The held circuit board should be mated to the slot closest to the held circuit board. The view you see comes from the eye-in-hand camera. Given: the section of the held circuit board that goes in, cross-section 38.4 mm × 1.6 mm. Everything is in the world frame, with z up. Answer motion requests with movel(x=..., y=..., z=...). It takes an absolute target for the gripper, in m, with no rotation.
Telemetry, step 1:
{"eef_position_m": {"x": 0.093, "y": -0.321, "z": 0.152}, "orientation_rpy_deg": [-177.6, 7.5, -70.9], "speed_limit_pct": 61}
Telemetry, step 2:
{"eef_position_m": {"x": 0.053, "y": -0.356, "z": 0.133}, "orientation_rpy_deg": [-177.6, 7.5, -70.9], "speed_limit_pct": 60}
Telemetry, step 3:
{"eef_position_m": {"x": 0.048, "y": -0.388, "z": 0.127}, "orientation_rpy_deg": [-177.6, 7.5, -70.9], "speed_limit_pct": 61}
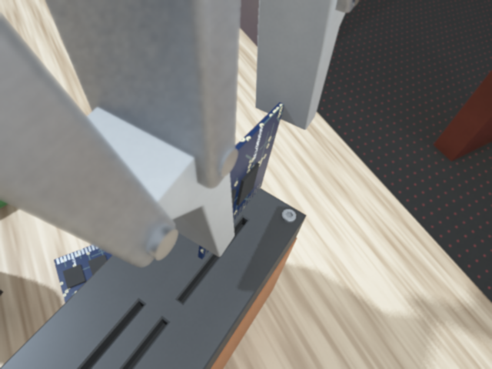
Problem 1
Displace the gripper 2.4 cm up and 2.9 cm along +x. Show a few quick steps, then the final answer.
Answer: Now at {"x": 0.048, "y": -0.388, "z": 0.127}
Move by {"x": 0.029, "y": 0.000, "z": 0.024}
x: 0.048 + 0.029 = 0.077
y: -0.388 + 0.000 = -0.388
z: 0.127 + 0.024 = 0.151
Answer: movel(x=0.077, y=-0.388, z=0.151)
